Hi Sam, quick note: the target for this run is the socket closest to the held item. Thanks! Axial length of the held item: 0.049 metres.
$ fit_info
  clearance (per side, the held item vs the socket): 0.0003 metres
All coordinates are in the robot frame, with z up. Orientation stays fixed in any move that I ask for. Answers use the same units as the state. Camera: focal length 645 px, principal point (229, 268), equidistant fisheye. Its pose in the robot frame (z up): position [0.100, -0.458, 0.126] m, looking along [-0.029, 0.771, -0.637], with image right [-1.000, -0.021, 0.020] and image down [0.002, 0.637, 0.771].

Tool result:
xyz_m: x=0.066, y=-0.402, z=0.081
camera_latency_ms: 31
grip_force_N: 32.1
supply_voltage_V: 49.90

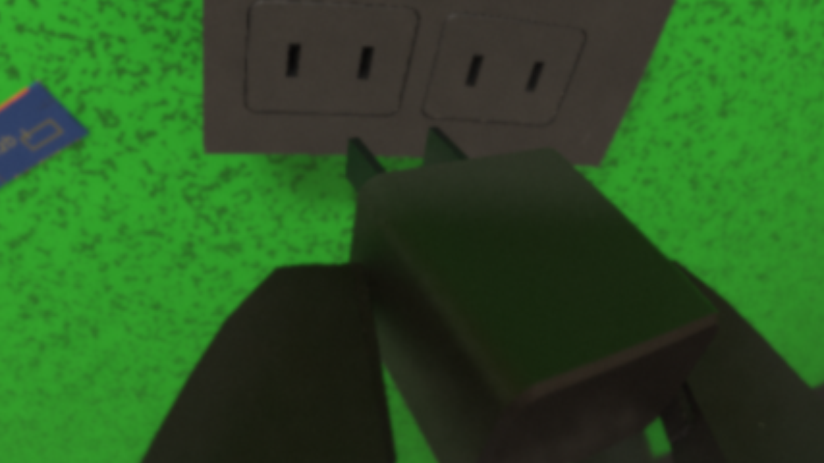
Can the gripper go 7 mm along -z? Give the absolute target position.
x=0.066, y=-0.402, z=0.074
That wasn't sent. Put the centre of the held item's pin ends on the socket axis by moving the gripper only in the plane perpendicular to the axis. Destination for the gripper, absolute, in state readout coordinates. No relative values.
x=0.071, y=-0.400, z=0.081
